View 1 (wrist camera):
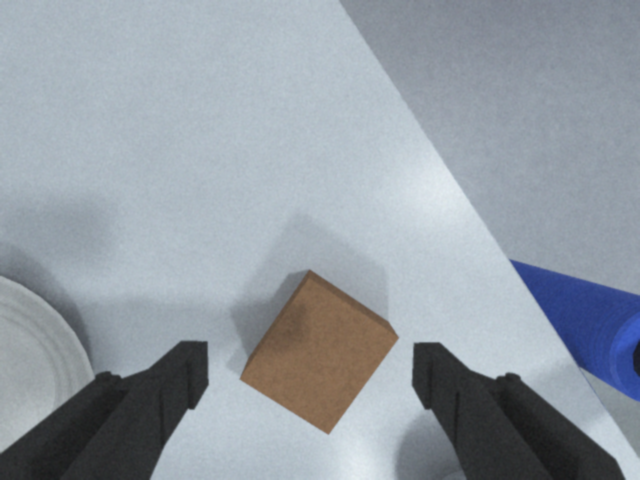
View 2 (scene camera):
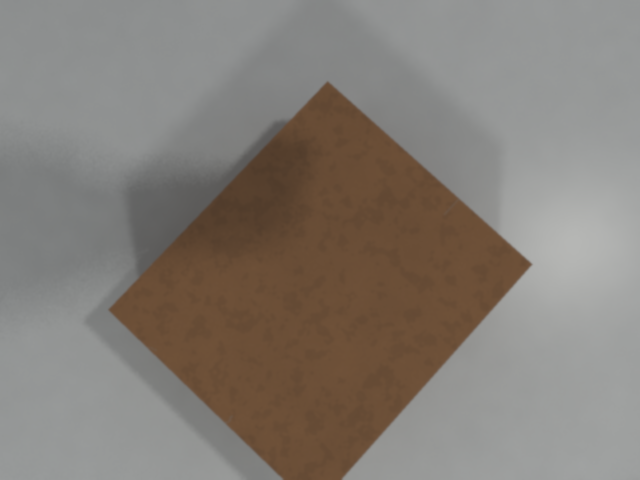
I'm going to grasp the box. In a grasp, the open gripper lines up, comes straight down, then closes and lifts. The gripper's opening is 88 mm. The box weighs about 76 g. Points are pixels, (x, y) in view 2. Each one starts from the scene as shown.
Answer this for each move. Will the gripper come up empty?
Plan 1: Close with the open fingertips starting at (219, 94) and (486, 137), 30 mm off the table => Yes
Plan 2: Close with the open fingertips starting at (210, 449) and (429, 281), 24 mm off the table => Yes
